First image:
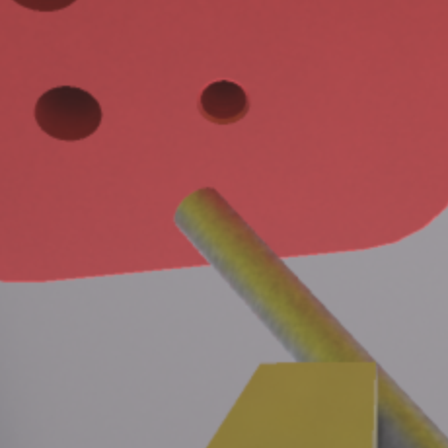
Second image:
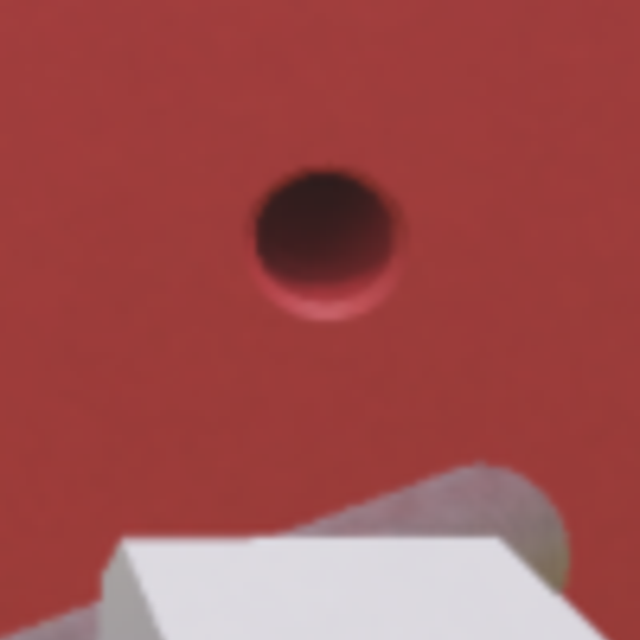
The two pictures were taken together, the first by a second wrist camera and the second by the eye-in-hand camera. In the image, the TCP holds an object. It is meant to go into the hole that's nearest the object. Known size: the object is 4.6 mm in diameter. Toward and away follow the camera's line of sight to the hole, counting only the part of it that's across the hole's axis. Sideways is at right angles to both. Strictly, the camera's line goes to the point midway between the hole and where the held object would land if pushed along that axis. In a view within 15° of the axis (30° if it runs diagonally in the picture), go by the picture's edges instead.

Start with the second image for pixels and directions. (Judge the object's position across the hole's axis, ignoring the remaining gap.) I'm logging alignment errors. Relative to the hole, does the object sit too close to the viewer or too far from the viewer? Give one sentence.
It sits too far from the viewer.
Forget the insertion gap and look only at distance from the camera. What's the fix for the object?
Move it toward the camera.
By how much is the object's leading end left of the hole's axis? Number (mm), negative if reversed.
-1.6
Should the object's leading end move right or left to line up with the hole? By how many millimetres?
1.6 mm left
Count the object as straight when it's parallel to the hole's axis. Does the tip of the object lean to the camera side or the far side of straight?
It leans to the far side, by 24°.
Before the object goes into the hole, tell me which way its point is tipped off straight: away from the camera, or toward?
Away
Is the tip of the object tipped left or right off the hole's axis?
Right
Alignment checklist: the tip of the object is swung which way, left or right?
right
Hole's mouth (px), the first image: x=223, y=101
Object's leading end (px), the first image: x=197, y=208
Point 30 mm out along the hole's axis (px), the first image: x=224, y=291
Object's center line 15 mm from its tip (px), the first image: x=298, y=320
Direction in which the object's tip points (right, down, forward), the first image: [-0.66, -0.53, 0.53]
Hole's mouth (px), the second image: x=326, y=242
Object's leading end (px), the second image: x=491, y=546
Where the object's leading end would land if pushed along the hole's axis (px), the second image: x=389, y=281
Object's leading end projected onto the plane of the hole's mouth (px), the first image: x=201, y=92
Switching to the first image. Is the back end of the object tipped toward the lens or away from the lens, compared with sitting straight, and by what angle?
Away from the lens, 9°
